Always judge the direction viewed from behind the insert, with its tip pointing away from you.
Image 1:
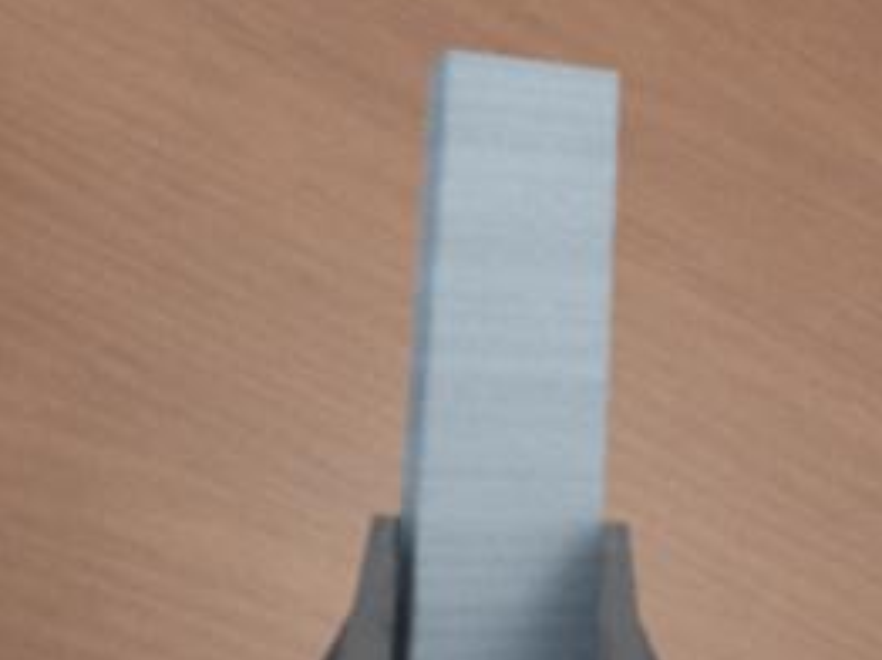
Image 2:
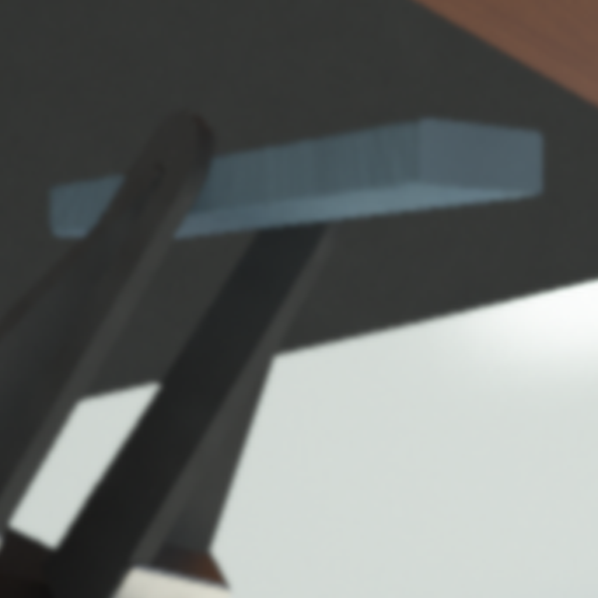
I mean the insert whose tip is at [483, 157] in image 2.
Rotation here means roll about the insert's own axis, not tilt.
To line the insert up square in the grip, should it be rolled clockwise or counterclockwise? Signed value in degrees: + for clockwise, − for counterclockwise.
-19

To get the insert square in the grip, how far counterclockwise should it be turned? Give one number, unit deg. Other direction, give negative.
19
